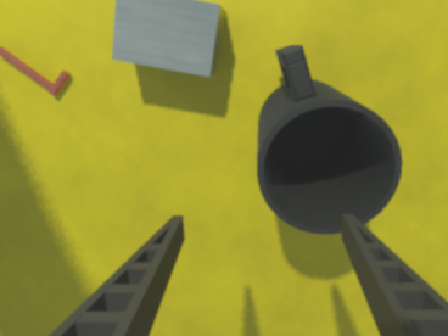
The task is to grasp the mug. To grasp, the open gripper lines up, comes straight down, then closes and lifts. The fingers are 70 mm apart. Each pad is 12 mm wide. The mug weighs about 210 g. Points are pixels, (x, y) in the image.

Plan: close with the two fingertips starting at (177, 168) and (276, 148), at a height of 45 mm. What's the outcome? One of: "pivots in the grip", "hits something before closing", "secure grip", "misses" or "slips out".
secure grip
